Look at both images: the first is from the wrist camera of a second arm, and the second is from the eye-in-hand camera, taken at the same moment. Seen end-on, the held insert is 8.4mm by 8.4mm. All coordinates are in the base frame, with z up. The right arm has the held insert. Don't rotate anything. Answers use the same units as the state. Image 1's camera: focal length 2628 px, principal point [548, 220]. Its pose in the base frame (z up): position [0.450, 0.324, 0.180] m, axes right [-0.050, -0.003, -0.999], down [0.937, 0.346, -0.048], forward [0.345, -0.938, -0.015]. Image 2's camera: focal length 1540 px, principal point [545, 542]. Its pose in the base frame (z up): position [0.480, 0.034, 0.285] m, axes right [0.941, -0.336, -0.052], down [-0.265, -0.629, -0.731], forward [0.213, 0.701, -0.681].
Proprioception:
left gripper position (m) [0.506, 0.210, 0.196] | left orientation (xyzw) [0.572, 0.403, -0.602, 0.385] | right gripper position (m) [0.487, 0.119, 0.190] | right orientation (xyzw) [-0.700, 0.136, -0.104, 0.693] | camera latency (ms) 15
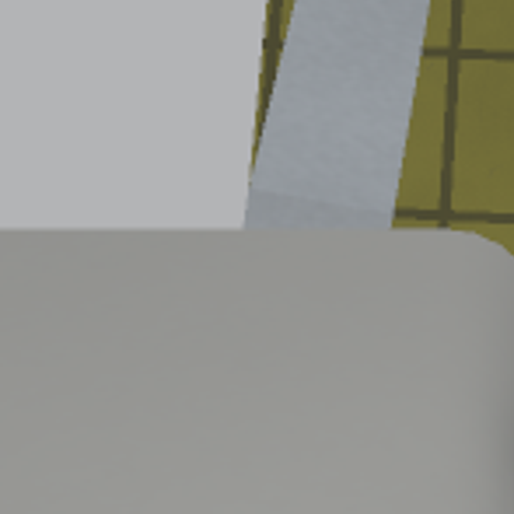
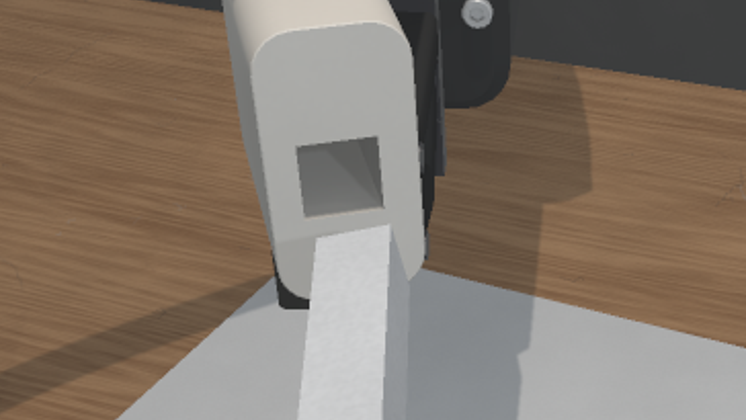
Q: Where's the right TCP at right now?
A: [0.487, 0.119, 0.190]

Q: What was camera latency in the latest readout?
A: 15 ms
